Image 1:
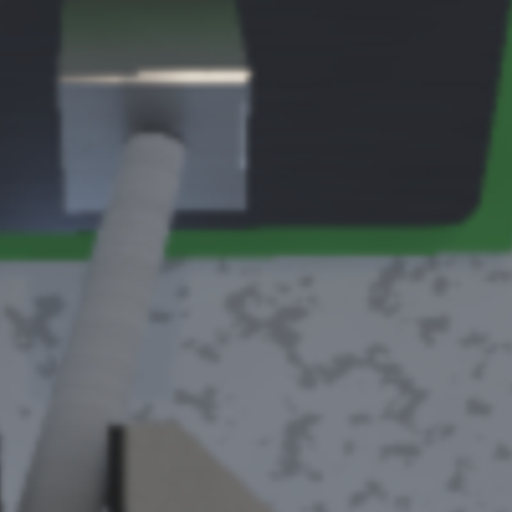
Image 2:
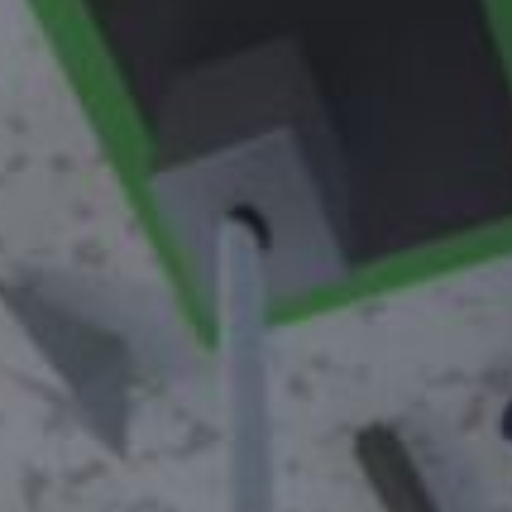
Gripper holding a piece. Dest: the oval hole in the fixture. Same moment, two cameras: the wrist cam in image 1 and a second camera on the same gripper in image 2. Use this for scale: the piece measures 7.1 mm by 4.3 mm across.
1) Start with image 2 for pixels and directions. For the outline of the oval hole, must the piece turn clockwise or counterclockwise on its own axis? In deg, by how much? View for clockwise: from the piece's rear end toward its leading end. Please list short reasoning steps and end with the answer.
Across its leading end, its midline runs from (222, 248) to (256, 237)
Matched to the oval hole, that would run from (223, 248) to (256, 237)
So it's rolled about 1° clockwise
Answer: Counterclockwise, 1°
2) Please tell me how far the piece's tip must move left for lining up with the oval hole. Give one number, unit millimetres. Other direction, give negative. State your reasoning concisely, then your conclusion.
Leading end at (239, 243), oval hole at (250, 230)
Gap along the axis ≈ 2.3 mm
Pushed straight in, it lands at (240, 233)
Its miss has a component of 9.2 px left
Scale that way ≈ 8.41 px/mm
Offset = 9.2 / 8.41 = 1.1 mm
Answer: -1.1
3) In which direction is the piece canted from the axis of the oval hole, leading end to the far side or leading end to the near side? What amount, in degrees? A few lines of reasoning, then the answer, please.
Leading end at (239, 243)
30 mm back along its center line: (246, 429)
If it were straight, that would be at (225, 394)
The difference has a component of 35.7 px to the far side
At about 8.04 px/mm, that's 35.7 / 8.04 = 4.4 mm
Its rear end leans asin(4.4 / 30) = 8° that way, so its leading end points to the near side
Answer: Near side, 8°
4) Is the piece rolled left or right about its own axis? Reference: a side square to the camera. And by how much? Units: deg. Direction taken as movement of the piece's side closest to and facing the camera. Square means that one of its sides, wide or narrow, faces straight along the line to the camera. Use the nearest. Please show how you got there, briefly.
Across its leading end, its midline runs from (222, 248) to (256, 237)
Square to the camera, that would run from (221, 243) to (257, 242)
So it's rolled about 20° left
Answer: Left, 20°
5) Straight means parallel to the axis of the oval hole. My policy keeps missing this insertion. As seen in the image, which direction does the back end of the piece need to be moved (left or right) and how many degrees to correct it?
Left, 5 degrees
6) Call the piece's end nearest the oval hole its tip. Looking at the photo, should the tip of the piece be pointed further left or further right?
It should be pointed further right.
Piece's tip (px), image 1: (154, 148)
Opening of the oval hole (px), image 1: (154, 147)
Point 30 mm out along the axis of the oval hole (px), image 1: (163, 311)
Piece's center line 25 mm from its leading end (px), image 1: (119, 284)
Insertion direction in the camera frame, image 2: [0.00, -0.60, 0.80]
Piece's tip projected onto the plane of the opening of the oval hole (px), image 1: (154, 138)
